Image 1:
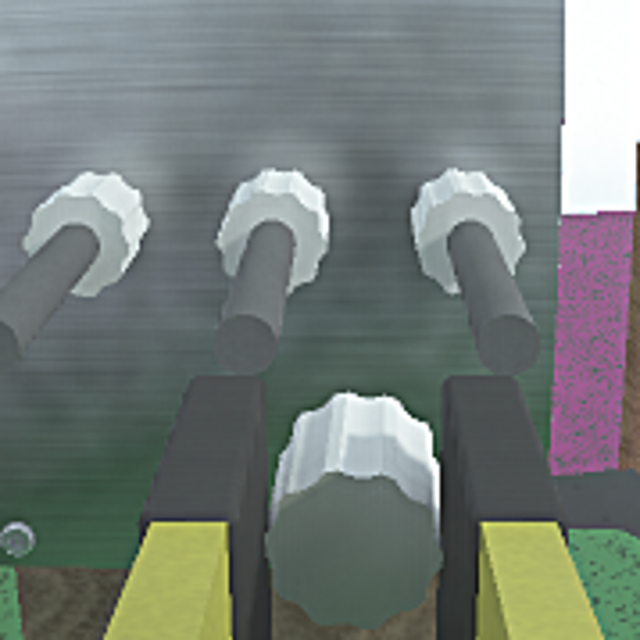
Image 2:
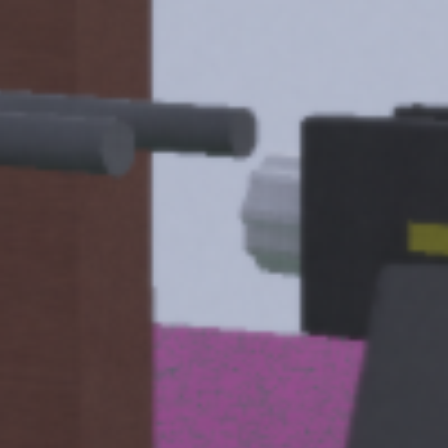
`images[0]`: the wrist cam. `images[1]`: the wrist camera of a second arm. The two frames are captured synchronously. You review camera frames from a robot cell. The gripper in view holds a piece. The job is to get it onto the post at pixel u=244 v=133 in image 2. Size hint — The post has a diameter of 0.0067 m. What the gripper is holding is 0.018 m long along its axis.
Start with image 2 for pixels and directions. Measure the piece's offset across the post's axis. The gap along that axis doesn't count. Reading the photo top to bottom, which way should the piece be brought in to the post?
Toward the top

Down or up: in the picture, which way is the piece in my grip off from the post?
down

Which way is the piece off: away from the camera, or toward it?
toward

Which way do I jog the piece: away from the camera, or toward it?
away
